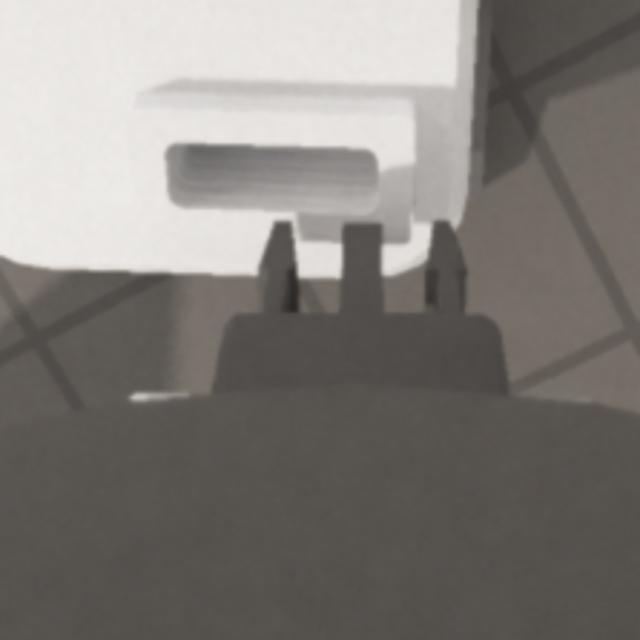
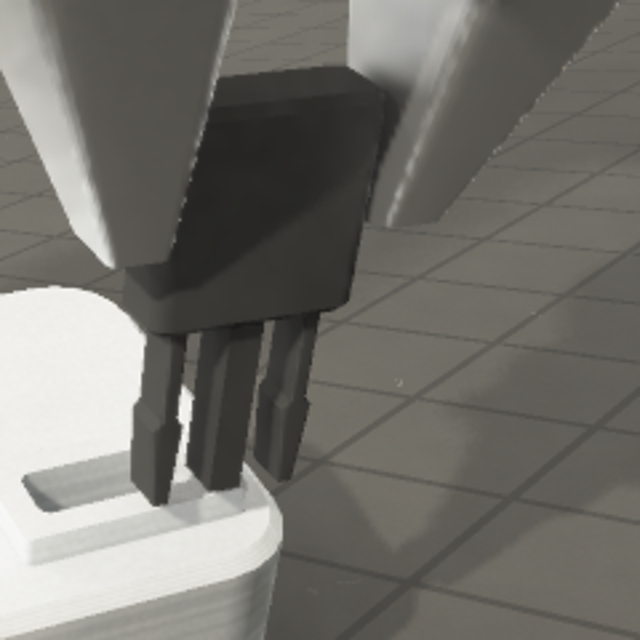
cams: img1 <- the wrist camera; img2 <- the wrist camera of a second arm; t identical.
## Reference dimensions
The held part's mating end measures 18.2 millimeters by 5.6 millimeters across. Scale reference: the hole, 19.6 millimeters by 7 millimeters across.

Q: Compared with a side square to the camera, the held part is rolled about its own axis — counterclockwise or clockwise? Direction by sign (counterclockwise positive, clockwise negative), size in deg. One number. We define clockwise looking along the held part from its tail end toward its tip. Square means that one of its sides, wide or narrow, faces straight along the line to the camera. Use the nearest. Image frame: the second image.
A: 32
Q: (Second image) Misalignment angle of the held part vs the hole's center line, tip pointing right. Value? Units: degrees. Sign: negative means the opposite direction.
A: 0
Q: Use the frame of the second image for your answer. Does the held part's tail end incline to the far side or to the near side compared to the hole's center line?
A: Far side
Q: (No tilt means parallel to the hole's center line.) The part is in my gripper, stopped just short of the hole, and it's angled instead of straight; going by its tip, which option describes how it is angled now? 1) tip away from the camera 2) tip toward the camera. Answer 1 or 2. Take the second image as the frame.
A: 2
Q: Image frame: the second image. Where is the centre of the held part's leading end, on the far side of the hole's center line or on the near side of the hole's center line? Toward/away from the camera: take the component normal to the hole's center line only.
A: Near side
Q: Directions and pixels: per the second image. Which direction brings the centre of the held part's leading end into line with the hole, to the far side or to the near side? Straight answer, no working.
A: Far side
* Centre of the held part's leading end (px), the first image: [362, 247]
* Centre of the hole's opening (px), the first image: [271, 178]
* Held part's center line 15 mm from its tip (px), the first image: [361, 325]
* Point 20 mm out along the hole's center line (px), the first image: [243, 298]
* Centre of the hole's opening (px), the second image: [114, 475]
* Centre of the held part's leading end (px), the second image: [211, 479]
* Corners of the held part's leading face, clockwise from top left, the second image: [129, 478], [266, 452], [292, 479], [152, 507]
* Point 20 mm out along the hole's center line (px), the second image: [128, 315]
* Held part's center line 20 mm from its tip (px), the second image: [235, 305]
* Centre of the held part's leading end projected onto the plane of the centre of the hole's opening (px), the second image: [209, 491]
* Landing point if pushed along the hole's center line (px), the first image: [363, 237]
